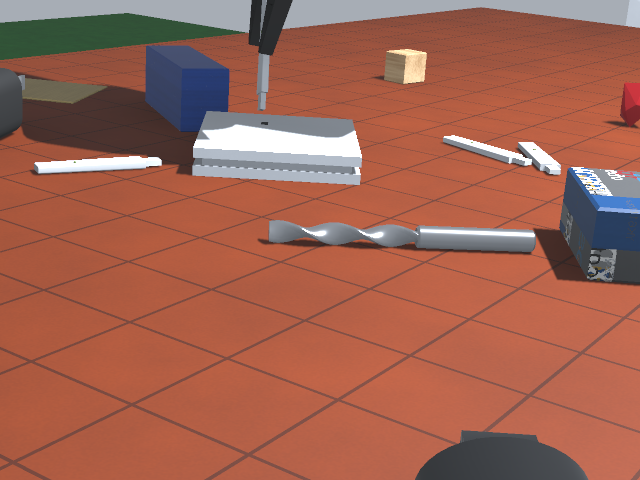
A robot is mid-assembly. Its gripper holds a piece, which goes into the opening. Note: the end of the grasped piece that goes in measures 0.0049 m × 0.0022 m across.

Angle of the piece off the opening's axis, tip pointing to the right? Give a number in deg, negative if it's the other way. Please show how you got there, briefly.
Tip at [261, 110]
20 mm back along its center line: [263, 64]
If it were straight, that would be at [263, 64]
The difference has a component of 0.0 px to the left
At about 2.3 px/mm, that's 0.0 / 2.3 = 0.0 mm
Its back end leans asin(0.0 / 20) = 0° that way
Final answer: 0

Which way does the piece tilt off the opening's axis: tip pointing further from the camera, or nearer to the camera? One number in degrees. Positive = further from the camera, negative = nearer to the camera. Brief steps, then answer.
If it were straight, the piece would be seen about 78° from end-on
It's seen about 99° from end-on
Its back end leans 99 - 78 = 21° further from the camera, so its tip points nearer to the camera
Final answer: -21

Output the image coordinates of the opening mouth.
[264, 123]

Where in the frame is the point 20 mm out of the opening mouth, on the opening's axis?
[266, 78]

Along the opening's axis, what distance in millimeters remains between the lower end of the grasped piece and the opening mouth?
5.9 mm

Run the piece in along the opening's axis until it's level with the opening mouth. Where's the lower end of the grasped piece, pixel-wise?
[260, 123]

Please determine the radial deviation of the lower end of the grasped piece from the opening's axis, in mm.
1.7 mm
